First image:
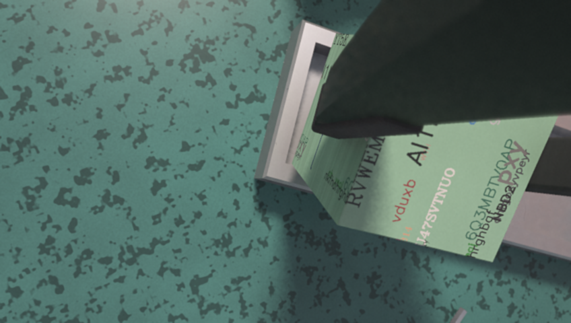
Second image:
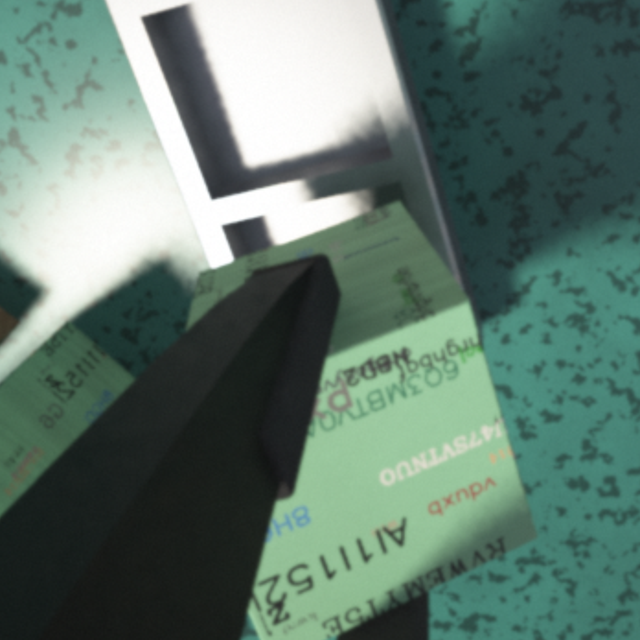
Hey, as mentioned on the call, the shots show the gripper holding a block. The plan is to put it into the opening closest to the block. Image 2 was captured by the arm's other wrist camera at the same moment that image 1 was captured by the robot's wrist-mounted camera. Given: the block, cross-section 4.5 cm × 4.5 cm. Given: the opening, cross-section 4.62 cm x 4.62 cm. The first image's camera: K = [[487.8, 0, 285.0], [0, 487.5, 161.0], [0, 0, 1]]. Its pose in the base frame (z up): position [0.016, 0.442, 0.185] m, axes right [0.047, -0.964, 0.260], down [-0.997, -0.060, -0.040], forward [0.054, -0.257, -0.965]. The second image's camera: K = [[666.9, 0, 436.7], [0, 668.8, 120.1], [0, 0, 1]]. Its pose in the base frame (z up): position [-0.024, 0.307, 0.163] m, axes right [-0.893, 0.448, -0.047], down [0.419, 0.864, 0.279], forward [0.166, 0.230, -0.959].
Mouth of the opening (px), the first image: (357, 119)
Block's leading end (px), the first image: (373, 119)
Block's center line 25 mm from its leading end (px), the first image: (404, 135)
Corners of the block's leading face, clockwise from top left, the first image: (335, 33), (453, 75), (406, 194), (291, 163)
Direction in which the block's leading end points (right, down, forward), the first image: [-0.20, -0.27, 0.94]
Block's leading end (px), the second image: (333, 324)
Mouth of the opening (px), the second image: (336, 286)
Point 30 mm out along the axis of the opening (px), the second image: (308, 362)
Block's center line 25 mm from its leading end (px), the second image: (346, 384)
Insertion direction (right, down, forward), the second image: [0.05, -0.28, 0.96]
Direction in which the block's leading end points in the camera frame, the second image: [-0.25, -0.17, 0.95]
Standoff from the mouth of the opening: 16 mm
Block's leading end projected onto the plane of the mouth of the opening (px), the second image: (345, 287)
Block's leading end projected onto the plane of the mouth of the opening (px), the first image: (354, 124)
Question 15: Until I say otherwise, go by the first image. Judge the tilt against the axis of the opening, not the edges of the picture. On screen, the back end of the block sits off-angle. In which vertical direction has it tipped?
Down
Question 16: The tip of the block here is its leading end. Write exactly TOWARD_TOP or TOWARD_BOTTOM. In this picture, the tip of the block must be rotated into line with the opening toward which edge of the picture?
TOWARD_BOTTOM
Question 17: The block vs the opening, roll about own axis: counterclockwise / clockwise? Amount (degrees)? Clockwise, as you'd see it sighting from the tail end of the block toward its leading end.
0.2 deg counterclockwise
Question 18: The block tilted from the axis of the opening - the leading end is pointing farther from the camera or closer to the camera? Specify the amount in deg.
8.5 deg farther
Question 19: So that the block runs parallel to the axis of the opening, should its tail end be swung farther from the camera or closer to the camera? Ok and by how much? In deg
8.5 deg farther
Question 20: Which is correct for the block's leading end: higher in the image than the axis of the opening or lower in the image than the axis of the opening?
Lower
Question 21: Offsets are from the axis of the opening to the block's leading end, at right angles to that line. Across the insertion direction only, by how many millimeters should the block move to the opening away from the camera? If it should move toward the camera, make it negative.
+2 mm
